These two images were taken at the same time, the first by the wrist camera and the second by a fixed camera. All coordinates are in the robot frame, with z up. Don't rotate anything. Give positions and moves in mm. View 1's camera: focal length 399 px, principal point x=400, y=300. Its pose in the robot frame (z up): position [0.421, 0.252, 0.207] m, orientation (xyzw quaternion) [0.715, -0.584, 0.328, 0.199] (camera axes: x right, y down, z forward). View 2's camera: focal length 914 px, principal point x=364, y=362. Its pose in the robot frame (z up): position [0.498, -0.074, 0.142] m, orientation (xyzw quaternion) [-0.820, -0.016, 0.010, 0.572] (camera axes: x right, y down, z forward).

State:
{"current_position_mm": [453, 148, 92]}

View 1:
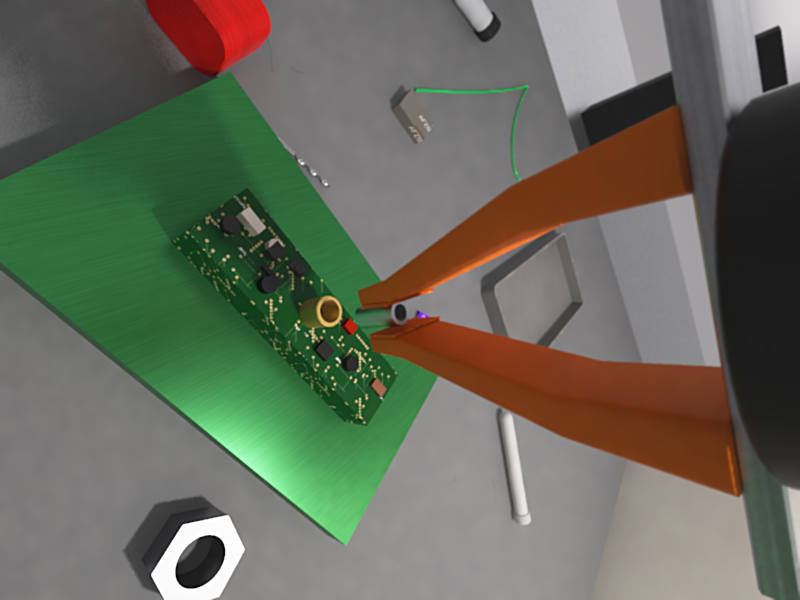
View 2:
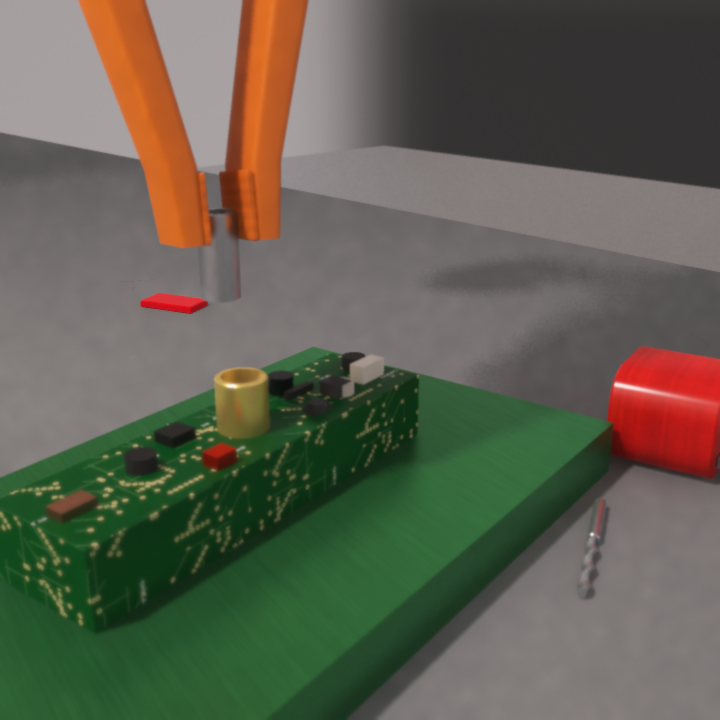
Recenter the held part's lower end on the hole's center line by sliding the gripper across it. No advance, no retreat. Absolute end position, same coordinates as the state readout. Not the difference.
[457, 150, 92]

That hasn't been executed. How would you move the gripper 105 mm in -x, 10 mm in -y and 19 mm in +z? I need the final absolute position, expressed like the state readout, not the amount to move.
[348, 138, 111]
